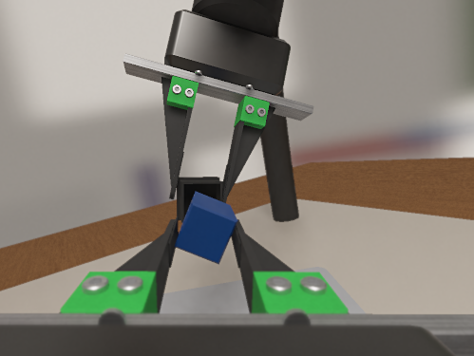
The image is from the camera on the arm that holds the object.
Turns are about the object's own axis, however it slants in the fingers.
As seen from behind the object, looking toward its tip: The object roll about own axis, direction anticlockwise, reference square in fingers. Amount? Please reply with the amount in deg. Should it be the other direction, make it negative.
-22
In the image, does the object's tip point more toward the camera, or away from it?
away
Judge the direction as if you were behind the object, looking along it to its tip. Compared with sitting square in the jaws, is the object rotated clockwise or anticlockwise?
clockwise
